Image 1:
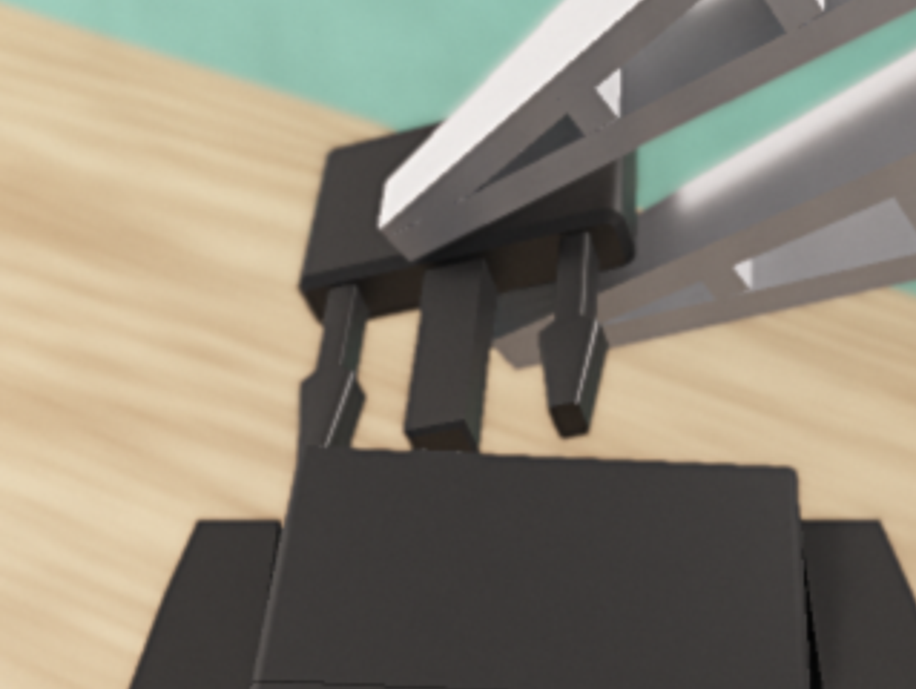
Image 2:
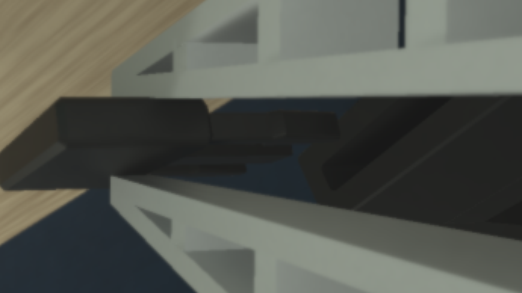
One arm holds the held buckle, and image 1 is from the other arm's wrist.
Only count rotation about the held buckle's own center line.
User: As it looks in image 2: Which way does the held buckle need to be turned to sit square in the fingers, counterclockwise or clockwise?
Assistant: clockwise
